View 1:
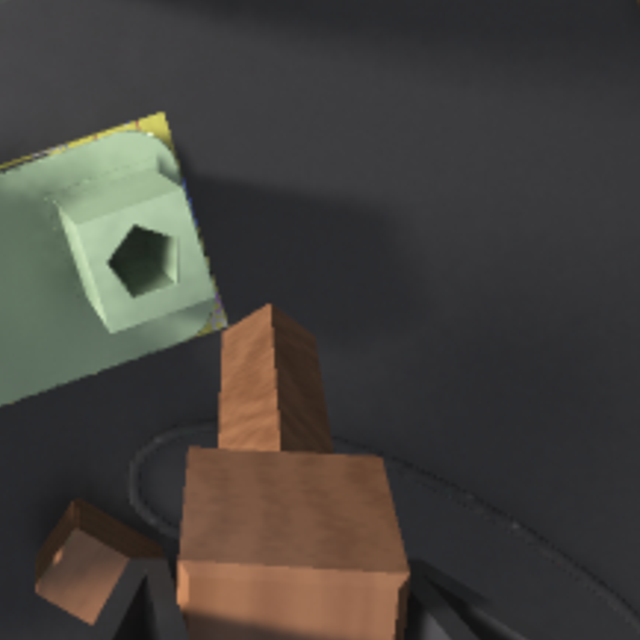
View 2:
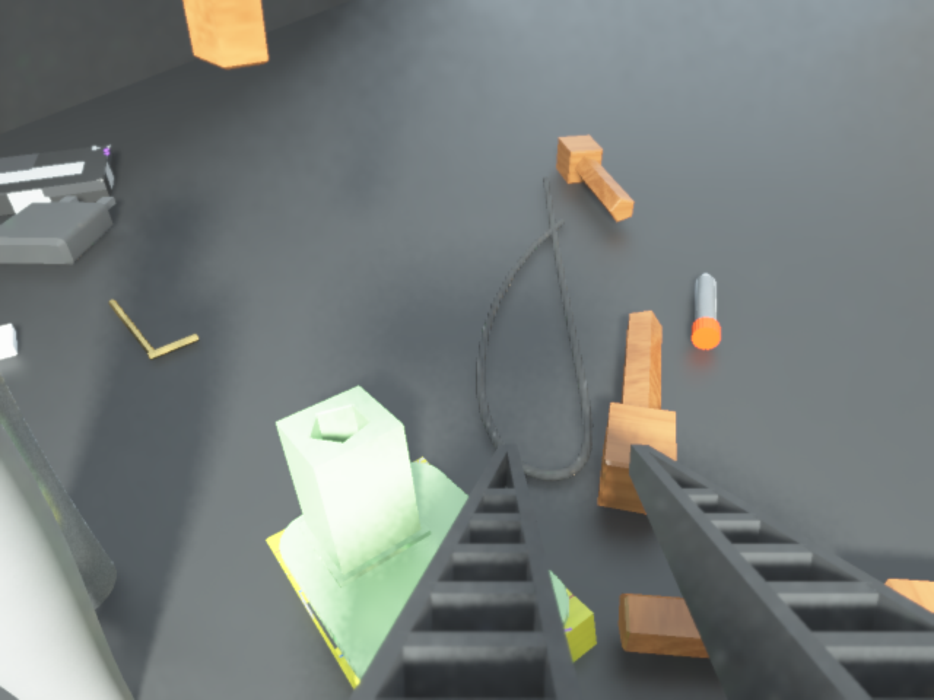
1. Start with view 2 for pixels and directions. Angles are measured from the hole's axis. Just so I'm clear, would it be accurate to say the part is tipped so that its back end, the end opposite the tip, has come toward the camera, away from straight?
Yes

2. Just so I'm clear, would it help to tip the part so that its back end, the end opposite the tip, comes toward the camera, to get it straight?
No

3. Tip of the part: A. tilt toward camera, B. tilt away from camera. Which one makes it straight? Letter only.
A

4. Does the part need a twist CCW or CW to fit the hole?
It needs an 18.4° twist CCW.

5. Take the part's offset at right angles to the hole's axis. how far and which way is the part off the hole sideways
3.0 mm left

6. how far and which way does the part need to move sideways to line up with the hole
3.0 mm right

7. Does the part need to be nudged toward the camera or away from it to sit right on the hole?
Toward it

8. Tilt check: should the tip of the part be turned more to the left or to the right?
right
